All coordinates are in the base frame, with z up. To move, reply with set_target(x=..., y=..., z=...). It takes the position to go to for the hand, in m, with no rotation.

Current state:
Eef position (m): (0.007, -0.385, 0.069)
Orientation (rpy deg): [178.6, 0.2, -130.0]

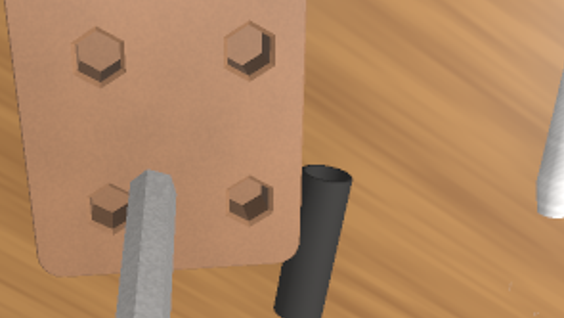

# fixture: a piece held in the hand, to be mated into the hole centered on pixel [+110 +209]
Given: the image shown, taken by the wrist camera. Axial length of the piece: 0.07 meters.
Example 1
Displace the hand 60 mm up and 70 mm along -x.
set_target(x=-0.063, y=-0.385, z=0.129)
